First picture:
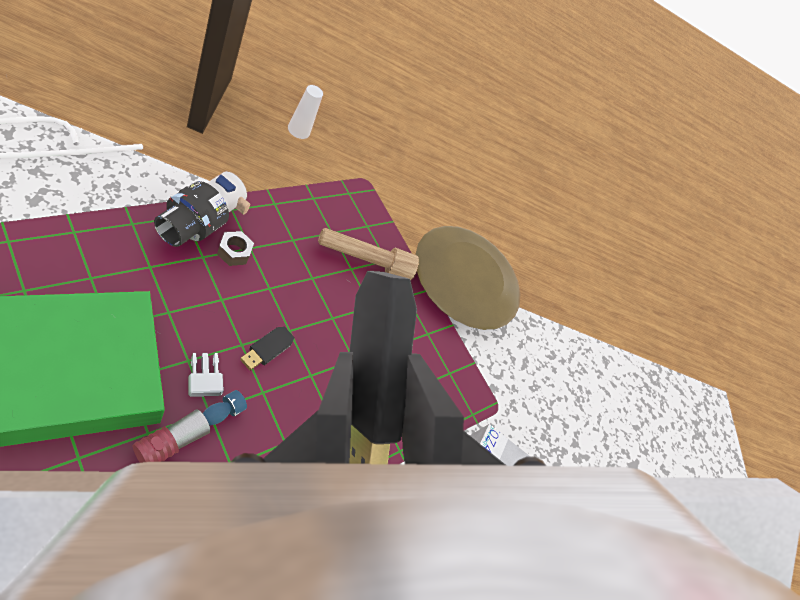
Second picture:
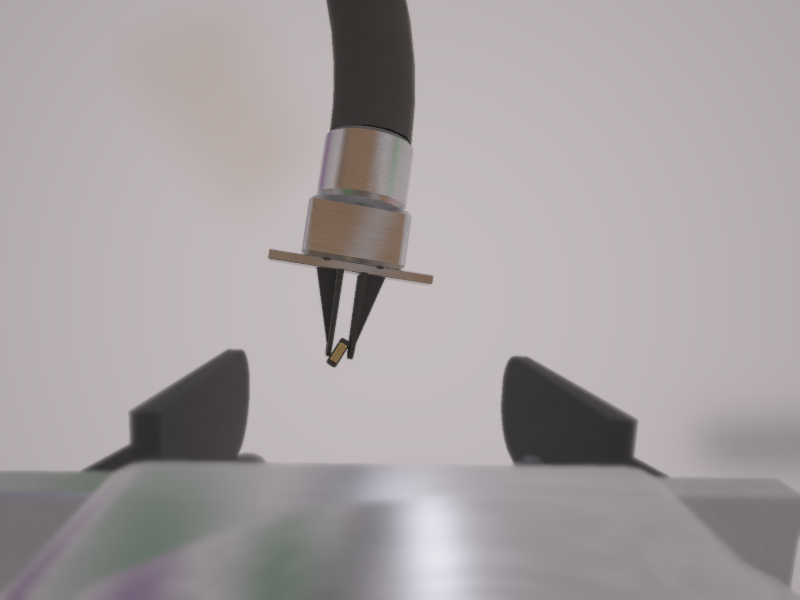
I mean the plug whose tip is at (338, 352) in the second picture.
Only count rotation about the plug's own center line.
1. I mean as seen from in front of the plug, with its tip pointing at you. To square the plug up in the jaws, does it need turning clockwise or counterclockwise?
Counterclockwise
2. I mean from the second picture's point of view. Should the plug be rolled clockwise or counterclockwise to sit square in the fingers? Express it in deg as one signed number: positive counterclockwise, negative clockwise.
24.3
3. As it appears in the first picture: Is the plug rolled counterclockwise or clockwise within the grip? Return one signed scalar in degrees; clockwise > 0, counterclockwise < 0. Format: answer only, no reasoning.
-24.3
